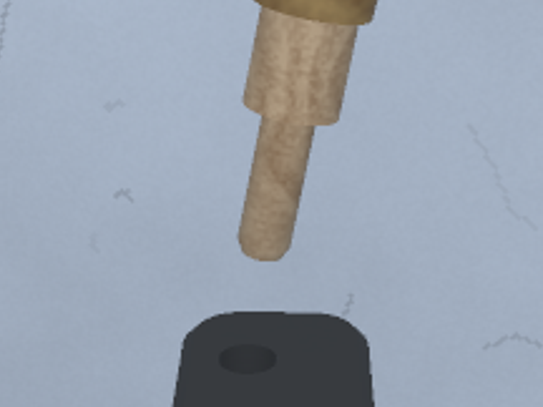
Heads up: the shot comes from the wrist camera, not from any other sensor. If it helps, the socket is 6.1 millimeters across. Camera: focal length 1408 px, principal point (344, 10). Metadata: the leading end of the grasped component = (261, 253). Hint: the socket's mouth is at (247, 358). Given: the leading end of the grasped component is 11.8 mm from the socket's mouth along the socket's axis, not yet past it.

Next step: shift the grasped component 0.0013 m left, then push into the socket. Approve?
No. Tilt the grasped component's back end 10 deg left and 3 deg closer to the camera, pivoting on its tip. Then make that move, and push it straight in.
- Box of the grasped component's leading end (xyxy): [241, 245, 281, 261]
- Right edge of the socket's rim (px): (277, 358)
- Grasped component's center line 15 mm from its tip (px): (290, 112)
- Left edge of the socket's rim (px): (218, 358)
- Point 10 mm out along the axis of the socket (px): (248, 269)
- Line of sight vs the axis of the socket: 61 deg
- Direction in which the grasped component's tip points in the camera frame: [-0.20, 0.96, 0.20]
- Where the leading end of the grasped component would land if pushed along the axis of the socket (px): (260, 359)
